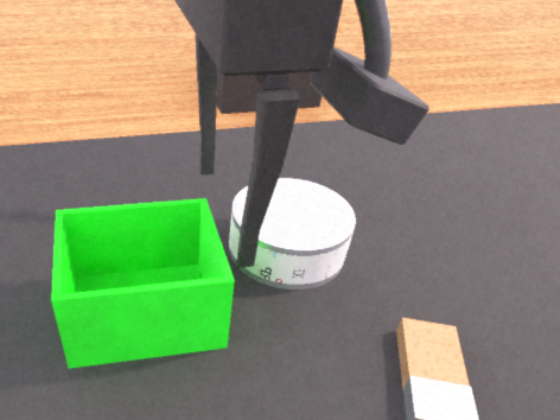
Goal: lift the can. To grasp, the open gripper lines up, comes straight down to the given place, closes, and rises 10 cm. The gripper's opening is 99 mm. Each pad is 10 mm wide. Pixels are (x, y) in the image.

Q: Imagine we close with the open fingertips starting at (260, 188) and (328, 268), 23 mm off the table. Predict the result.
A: It's held firmly, and lifts cleanly.
